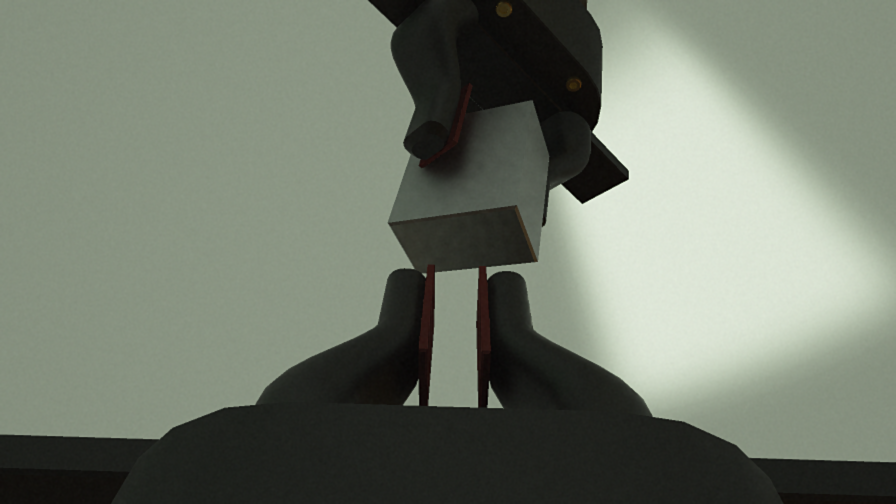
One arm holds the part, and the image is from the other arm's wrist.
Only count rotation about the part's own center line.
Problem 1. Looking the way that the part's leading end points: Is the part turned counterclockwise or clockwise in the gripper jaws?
counterclockwise

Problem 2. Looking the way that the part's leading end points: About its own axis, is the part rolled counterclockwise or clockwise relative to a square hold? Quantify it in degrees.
26 degrees counterclockwise

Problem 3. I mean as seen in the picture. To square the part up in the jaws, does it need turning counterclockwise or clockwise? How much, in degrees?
26 degrees counterclockwise

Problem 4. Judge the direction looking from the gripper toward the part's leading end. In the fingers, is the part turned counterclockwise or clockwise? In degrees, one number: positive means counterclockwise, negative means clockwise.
26
